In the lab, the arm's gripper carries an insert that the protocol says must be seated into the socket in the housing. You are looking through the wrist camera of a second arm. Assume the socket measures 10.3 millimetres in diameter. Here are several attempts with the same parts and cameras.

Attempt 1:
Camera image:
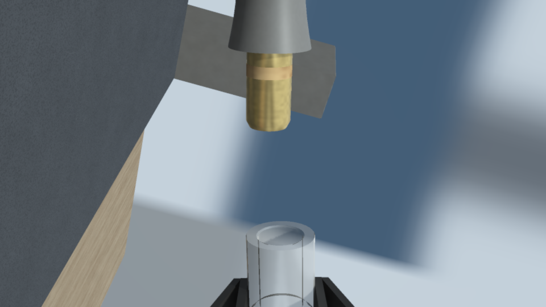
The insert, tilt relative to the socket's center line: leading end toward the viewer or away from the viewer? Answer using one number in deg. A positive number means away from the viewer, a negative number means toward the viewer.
+2
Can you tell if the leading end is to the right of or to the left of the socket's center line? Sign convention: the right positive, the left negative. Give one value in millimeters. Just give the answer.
-2
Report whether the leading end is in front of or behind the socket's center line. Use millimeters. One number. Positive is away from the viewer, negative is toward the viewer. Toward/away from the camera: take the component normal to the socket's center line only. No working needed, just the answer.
+6
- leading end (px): (267, 126)
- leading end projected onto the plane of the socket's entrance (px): (270, 224)

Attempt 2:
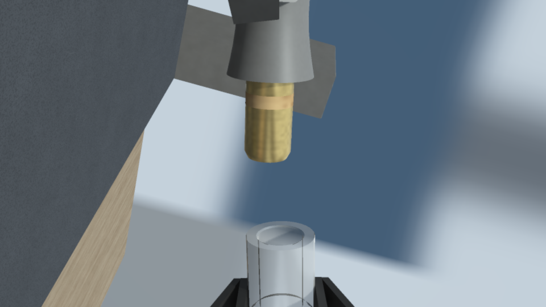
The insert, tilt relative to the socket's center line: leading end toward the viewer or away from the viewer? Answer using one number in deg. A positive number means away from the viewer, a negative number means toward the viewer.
+1
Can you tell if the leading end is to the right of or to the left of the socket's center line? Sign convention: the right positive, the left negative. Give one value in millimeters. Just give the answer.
-3
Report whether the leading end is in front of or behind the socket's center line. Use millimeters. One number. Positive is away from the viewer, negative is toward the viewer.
-1
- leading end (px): (267, 156)
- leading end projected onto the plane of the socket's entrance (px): (269, 237)
